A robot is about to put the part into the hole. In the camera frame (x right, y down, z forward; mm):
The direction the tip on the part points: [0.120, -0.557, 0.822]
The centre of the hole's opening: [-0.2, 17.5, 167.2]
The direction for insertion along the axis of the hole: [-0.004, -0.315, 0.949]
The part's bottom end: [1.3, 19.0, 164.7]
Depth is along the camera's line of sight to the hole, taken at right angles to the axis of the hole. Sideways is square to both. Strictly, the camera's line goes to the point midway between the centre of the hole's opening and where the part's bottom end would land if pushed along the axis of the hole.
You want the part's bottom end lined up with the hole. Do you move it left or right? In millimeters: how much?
Left, 1 mm
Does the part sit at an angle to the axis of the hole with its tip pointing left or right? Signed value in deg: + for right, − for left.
7
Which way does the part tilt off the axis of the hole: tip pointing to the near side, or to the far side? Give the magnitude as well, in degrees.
Near side, 16 degrees
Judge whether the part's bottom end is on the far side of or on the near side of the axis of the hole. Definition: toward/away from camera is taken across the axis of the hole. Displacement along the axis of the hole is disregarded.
Far side
